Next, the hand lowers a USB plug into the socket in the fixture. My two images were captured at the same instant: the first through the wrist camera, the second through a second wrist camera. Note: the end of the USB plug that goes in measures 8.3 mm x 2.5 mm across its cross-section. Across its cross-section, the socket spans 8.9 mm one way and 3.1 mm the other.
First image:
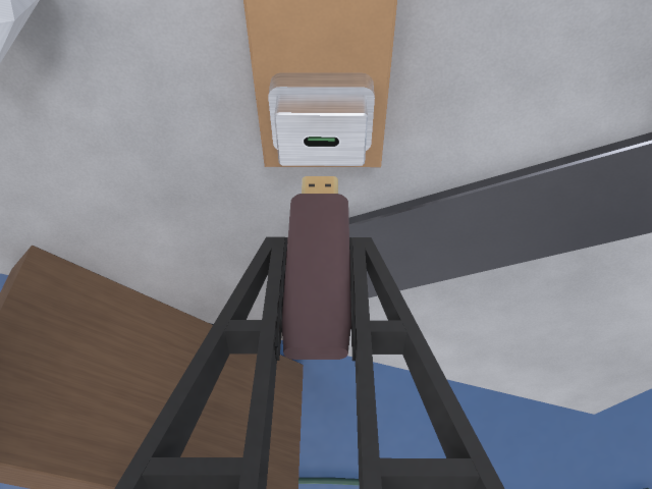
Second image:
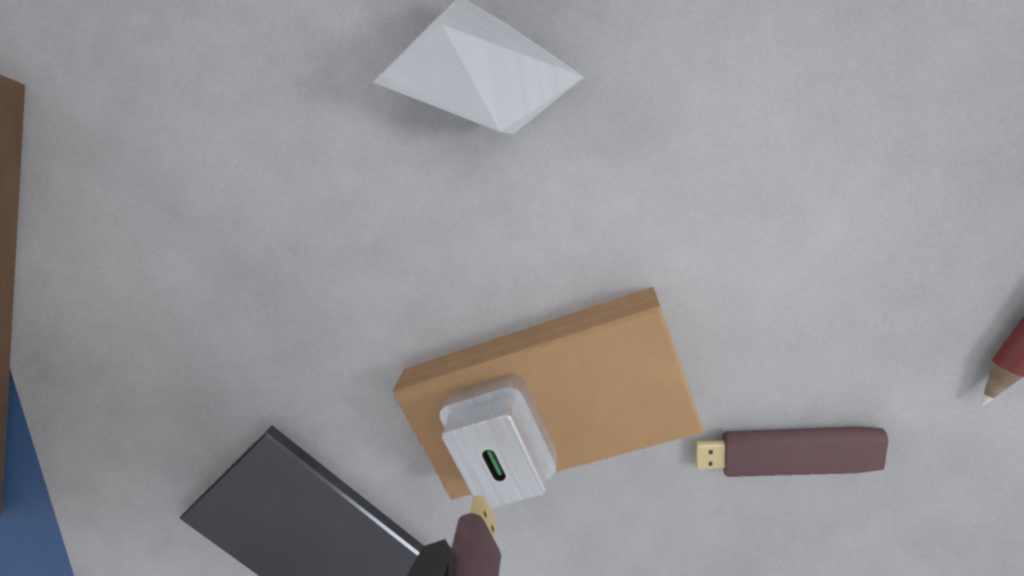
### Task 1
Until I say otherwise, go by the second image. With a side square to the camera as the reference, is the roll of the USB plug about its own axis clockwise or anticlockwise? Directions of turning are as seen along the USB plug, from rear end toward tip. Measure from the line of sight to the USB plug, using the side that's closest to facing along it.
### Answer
anticlockwise
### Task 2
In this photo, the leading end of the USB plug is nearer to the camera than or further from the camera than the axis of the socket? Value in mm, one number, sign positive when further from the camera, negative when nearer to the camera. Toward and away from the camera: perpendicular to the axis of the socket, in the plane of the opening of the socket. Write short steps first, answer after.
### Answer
The second image: tip at (485, 510), socket at (494, 465)
The first image: tip at (320, 179), socket at (321, 141)
Let g be the gap along the axis, d the offset away from the second image's camera, and s the offset to the right in the second image
s ≈ -0.1 mm
In the second image it looks 8.6 mm out along the axis: 0.64 g + 0.77 d = 8.6
In the first image it looks -0.1 mm across the axis (right is positive): 0.87 d + 0.5 s = -0.1
Solving: g = 13.5 mm, d = -0.1 mm
=> -0.1
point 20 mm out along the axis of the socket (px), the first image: (320, 199)
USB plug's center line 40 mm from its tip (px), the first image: (316, 330)
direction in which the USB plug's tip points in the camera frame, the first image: [0.00, -0.77, 0.64]
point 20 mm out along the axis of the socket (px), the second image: (481, 535)
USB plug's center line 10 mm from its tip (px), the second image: (477, 550)
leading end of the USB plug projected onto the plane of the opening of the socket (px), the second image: (493, 465)
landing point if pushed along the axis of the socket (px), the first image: (321, 141)
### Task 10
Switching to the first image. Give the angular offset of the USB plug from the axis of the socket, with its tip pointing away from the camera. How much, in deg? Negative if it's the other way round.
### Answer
0
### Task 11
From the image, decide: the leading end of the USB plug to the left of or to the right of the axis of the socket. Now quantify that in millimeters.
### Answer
left, 0.1 mm
